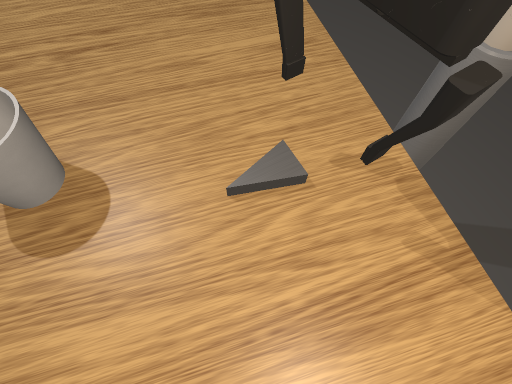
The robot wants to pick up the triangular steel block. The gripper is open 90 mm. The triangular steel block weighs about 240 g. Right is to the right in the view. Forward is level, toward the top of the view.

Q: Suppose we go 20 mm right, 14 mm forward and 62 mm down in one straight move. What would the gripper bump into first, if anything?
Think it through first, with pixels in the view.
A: Path of the gripper's tip: [328, 112] to [332, 146]
Height above the table: 84 mm to 23 mm
Nothing is in the way.
Answer: Nothing
